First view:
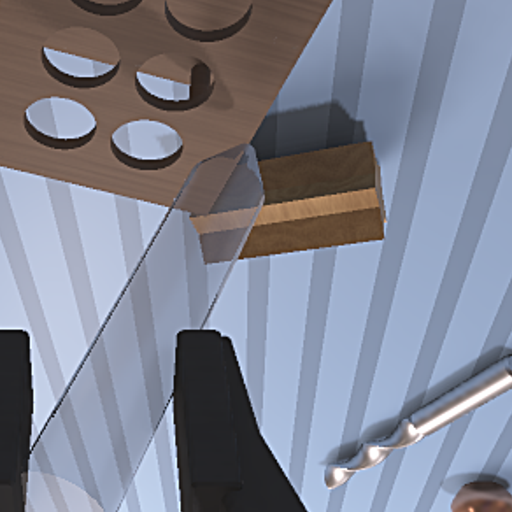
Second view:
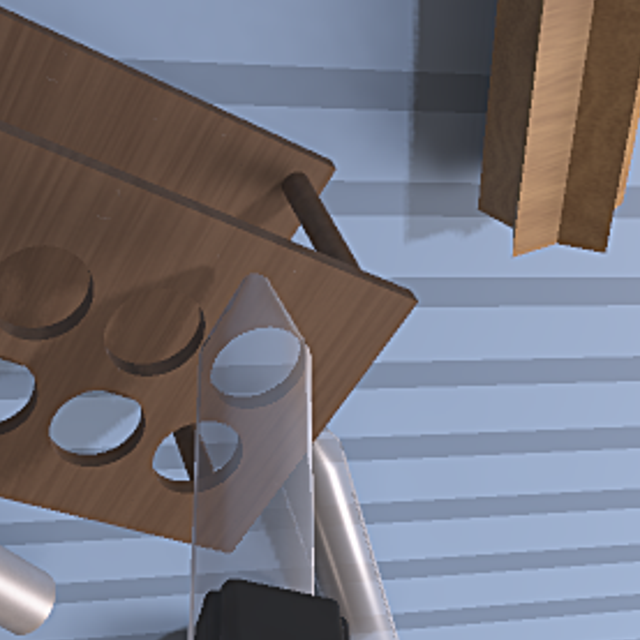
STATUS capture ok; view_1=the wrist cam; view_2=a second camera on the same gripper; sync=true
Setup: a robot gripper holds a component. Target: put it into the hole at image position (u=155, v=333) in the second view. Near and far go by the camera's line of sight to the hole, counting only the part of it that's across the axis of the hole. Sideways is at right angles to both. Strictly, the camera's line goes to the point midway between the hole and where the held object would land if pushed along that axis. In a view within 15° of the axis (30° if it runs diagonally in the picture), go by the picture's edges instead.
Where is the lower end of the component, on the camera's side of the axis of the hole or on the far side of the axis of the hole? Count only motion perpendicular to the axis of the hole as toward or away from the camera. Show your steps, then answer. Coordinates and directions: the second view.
The second view: tip at (255, 283), hole at (155, 333)
The first view: tip at (245, 151), hole at (174, 83)
Let g be the gap along the axis, d the offset away from the second view's camera, and s the offset to the right in the second view
s ≈ 16.2 mm
In the second view it looks -1.3 mm out along the axis: 0.62 g + 0.79 d - 0.05 s = -1.3
In the first view it looks 15.5 mm across the axis (right is positive): -0.81 d + 0.59 s = 15.5
Solving: g = 8.6 mm, d = -7.3 mm
Answer: camera's side

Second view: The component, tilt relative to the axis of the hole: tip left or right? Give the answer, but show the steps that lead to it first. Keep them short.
Tip at (255, 283)
30 mm back along its center line: (253, 458)
If it were straight, that would be at (319, 418)
The difference has a component of 76.4 px left
At about 7.87 px/mm, that's 76.4 / 7.87 = 9.7 mm
Its back end leans asin(9.7 / 30) = 19° that way, so its tip points right
Answer: right

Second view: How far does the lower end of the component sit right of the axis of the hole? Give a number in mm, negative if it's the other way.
16.2

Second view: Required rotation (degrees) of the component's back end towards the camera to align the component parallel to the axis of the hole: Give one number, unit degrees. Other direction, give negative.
7
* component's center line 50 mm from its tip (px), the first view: (160, 315)
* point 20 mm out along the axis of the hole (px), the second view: (186, 417)
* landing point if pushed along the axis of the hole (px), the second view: (239, 250)
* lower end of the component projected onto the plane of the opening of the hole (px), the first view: (246, 120)
